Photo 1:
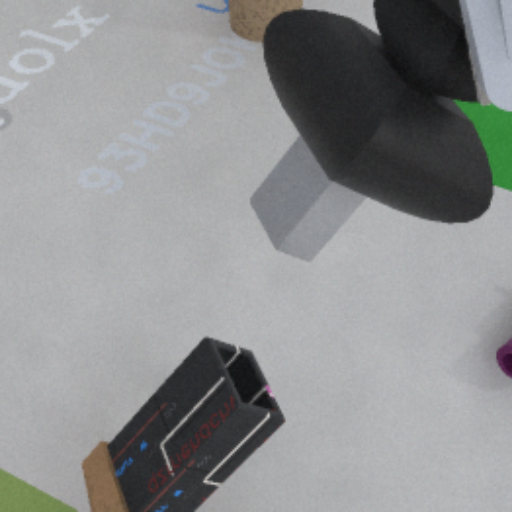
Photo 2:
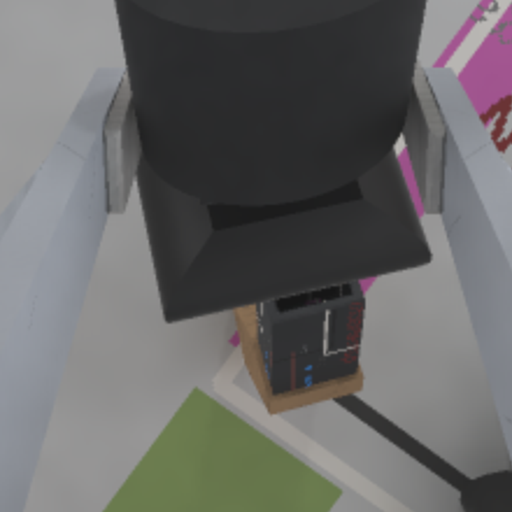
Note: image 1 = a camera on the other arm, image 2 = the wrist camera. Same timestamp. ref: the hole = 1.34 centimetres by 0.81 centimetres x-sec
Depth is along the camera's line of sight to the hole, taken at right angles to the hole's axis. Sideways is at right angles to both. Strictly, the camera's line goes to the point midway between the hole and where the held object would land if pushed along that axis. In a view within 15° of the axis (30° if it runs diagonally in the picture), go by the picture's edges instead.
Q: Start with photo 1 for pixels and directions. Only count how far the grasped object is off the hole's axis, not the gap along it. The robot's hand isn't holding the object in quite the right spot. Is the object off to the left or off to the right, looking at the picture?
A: It's off to the left.
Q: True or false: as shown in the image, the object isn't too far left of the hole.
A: False
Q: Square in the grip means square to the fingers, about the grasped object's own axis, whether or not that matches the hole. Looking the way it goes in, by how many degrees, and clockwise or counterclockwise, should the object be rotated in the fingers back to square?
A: It should be rotated 14° clockwise back to square.
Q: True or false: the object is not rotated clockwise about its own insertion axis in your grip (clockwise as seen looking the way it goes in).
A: True
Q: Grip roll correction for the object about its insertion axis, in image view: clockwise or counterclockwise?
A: clockwise
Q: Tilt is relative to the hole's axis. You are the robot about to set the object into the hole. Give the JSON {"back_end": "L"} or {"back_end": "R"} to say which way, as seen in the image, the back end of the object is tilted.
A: {"back_end": "L"}
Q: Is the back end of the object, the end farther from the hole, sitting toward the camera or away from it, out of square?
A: Toward the camera
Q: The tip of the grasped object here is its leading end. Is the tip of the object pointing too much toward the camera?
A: No
